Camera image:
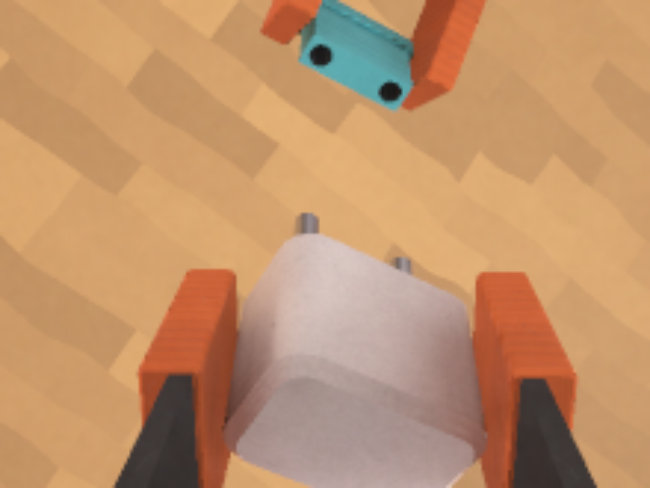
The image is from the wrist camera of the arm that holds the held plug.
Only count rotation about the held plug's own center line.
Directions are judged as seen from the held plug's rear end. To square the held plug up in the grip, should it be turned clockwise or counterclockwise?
Counterclockwise

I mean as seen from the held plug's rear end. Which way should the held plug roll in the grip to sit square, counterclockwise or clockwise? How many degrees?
Counterclockwise, 30 degrees

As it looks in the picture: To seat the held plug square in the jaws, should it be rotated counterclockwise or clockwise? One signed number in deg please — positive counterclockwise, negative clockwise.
30
